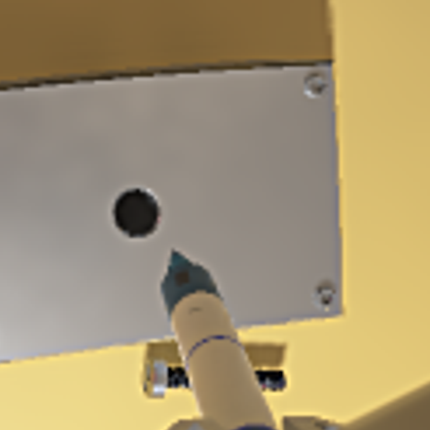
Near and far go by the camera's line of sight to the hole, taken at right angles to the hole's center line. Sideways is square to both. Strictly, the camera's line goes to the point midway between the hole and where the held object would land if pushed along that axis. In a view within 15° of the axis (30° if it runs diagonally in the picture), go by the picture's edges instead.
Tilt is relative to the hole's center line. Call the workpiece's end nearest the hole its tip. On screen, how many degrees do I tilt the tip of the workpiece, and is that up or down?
13°, down
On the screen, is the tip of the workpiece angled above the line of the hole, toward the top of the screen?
Yes
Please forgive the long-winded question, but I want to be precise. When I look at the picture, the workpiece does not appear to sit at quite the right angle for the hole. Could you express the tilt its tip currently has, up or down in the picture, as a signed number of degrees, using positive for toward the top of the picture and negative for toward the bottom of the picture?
+13°
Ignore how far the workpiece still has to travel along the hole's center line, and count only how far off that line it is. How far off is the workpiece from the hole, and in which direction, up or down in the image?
2.9 mm down
